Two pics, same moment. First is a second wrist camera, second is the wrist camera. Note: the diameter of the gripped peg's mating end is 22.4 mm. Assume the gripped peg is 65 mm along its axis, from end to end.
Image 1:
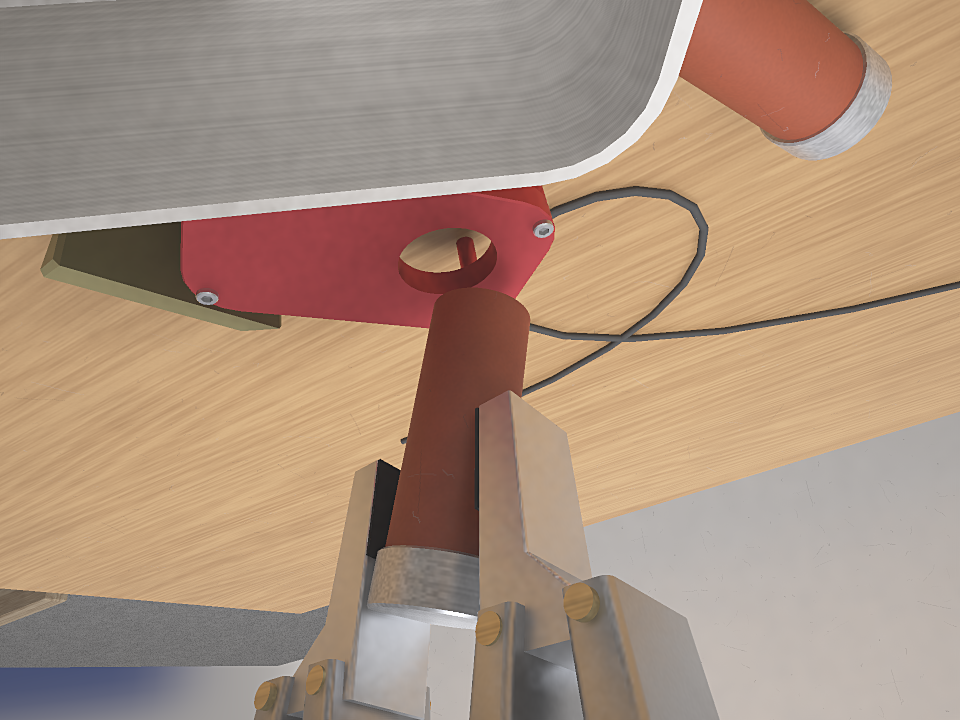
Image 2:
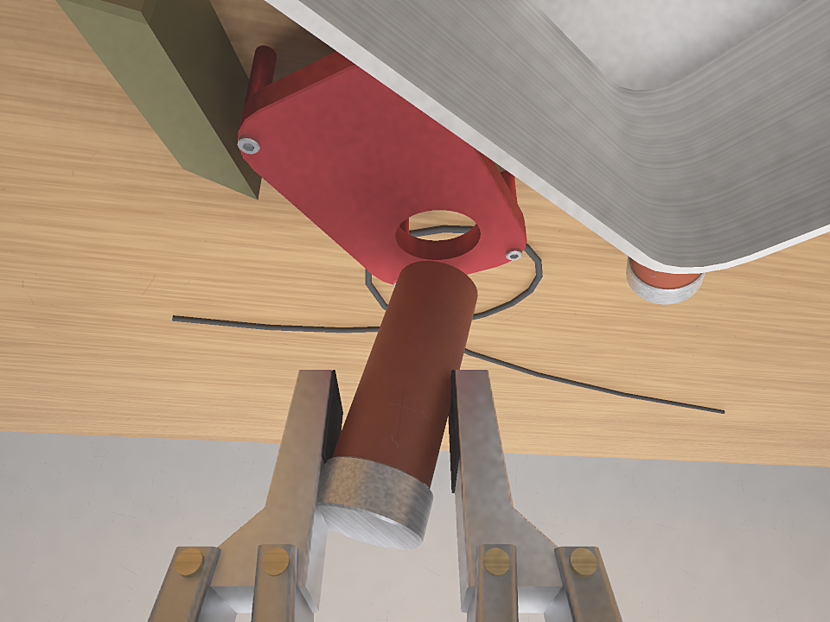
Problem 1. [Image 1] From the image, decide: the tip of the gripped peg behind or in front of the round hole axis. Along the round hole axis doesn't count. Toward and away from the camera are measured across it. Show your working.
Image 1: tip at (481, 315), round hole at (447, 263)
Image 2: tip at (437, 289), round hole at (437, 236)
Let g be the gap along the axis, d the offset away from image 1's camera, and s the offset to the right in image 1
s ≈ 5.3 mm
In image 1 it looks 13.1 mm out along the axis: 0.77 g + 0.64 d - 0.02 s = 13.1
In image 2 it looks -0.4 mm across the axis (right is positive): -0.61 d + 0.79 s = -0.4
Solving: g = 10.9 mm, d = 7.5 mm
=> behind

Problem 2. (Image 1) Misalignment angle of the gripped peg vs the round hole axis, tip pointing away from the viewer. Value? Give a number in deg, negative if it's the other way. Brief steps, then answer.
If it were straight, the gripped peg would be seen about 56° from end-on
It's seen about 58° from end-on
Its rear end leans 58 - 56 = 2° away from the viewer, so its tip points toward the viewer
=> -2

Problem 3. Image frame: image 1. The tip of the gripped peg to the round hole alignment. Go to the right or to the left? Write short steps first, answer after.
Tip at (481, 315), round hole at (447, 263)
Gap along the axis ≈ 10.8 mm
Pushed straight in, it lands at (474, 279)
Its miss has a component of 22.8 px to the right
Scale that way ≈ 4.3 px/mm
Offset = 22.8 / 4.3 = 5.3 mm
=> left

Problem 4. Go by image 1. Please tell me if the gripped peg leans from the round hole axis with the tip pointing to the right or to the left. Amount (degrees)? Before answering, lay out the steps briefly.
Tip at (481, 315)
50 mm back along its center line: (447, 535)
If it were straight, that would be at (525, 530)
The difference has a component of 78.0 px to the left
At about 5.26 px/mm, that's 78.0 / 5.26 = 14.8 mm
Its rear end leans asin(14.8 / 50) = 17° that way, so its tip points to the right
=> 17° right
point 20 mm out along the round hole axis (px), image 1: (460, 335)
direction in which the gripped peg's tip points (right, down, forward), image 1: [0.13, -0.88, 0.46]
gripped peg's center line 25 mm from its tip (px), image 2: (413, 365)
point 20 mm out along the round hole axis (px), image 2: (439, 302)
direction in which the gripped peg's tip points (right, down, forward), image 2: [0.26, -0.78, 0.57]
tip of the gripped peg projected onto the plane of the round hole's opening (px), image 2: (436, 255)

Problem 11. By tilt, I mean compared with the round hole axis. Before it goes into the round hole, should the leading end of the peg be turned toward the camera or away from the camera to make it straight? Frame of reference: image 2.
toward

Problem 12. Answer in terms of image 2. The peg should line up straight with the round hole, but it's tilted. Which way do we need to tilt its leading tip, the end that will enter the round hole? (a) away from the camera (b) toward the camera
b
